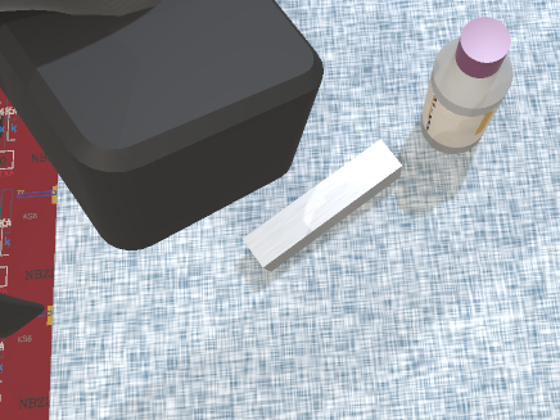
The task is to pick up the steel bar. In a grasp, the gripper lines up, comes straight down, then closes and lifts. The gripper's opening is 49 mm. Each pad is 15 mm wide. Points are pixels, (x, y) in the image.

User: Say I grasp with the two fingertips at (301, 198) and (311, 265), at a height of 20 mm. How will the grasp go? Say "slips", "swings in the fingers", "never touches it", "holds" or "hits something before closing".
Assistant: hits something before closing
